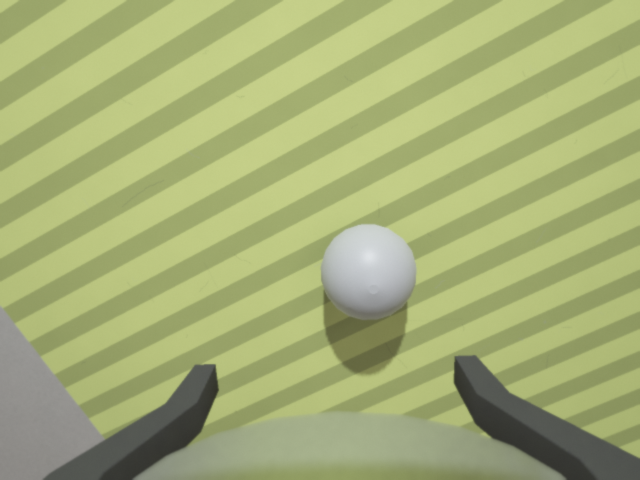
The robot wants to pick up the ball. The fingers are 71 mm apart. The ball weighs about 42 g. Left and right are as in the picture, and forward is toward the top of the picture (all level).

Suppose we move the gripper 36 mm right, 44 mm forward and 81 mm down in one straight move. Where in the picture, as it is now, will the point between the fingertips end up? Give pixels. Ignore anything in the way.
[408, 191]

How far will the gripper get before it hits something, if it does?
All the way

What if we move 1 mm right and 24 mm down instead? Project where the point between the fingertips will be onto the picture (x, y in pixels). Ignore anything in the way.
[335, 334]

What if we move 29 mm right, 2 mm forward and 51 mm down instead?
[400, 300]
